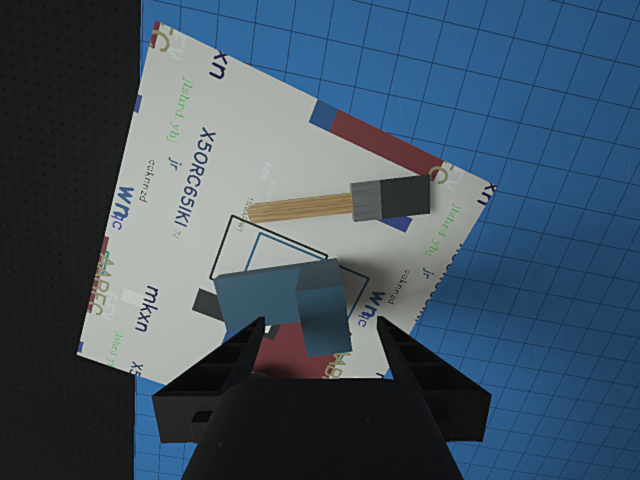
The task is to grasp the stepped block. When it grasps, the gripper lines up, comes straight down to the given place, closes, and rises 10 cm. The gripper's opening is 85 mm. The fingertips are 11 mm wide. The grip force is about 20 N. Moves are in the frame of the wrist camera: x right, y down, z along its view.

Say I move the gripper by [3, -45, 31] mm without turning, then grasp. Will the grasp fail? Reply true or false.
true
